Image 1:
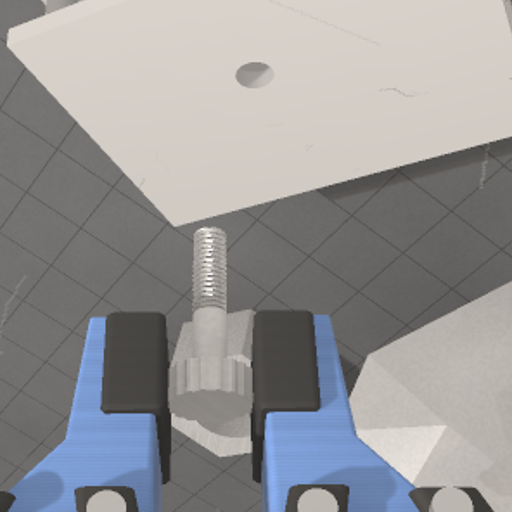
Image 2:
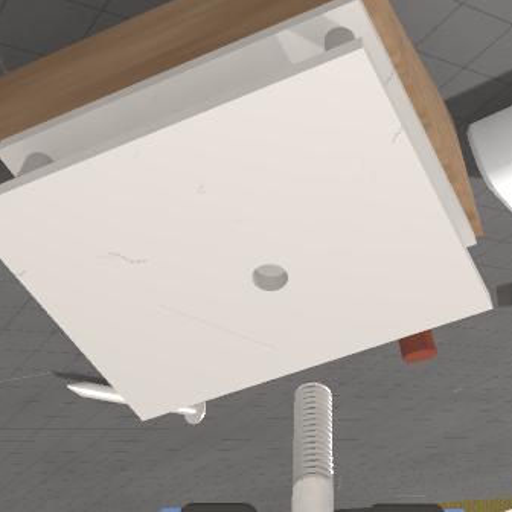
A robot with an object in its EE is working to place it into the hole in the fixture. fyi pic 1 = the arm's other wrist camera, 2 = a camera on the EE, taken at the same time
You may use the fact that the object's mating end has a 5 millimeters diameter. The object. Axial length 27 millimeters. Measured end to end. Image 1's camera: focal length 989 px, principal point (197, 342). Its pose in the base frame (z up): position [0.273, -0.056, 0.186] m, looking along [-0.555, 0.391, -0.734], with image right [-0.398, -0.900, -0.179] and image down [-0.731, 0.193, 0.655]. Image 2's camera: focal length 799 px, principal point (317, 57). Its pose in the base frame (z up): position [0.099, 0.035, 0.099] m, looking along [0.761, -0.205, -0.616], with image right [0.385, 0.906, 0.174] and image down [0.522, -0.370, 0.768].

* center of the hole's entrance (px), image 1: (254, 75)
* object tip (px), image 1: (209, 235)
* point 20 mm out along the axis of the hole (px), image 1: (258, 181)
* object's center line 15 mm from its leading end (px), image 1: (210, 325)
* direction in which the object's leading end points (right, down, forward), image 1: [0.00, -0.90, 0.44]
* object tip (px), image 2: (313, 394)
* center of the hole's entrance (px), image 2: (269, 277)
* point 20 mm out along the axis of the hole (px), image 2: (262, 380)
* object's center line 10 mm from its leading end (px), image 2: (312, 464)
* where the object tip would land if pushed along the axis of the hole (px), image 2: (313, 255)
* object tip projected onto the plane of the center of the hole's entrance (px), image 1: (208, 96)

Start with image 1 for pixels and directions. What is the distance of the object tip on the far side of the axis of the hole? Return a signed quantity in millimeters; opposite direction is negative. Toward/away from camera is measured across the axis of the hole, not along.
+5

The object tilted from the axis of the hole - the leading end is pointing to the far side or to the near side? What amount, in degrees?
0 degrees

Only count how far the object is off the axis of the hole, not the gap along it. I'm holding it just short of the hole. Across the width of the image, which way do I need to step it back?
To the right.

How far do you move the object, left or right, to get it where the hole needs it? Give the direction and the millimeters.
7 mm right

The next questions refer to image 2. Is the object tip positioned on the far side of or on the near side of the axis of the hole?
near side

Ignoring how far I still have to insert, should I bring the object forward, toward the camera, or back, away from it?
I should bring it back.
